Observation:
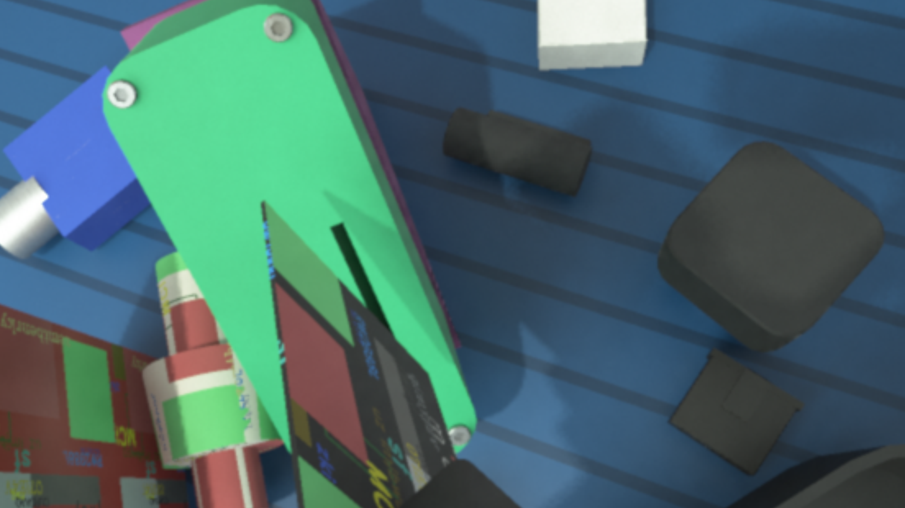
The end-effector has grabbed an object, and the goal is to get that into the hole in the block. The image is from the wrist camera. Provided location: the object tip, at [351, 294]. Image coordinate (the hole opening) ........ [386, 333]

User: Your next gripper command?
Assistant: Tilt the object's back end 4° to the left and 9° toward the viewer, pivoting on its tip. Roll it 14° clockwise, as seen from its back end. Shift the object 5.9 mm to the right and 18.6 mm away from the viewer. Then push it straight in.

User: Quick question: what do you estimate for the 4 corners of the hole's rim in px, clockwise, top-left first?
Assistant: [329, 227], [342, 221], [436, 428], [424, 433]

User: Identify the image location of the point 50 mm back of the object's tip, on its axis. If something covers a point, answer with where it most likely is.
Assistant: [401, 487]

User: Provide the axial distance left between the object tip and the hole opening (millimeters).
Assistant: 15.7 mm

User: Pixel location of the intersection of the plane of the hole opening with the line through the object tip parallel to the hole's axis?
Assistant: [347, 261]
